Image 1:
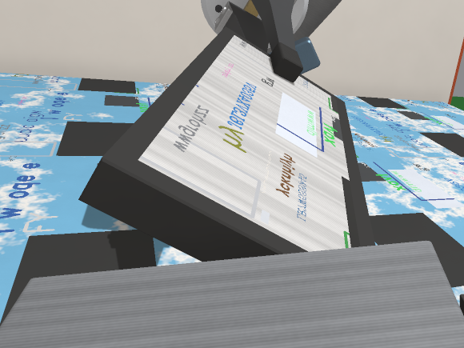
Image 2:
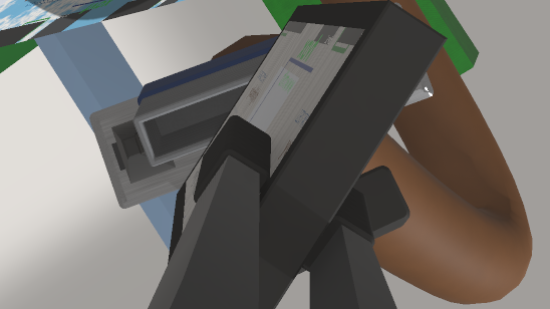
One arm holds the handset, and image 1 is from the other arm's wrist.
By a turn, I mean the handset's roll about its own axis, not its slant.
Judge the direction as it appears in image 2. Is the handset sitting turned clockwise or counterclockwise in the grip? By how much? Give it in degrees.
0.1 degrees clockwise
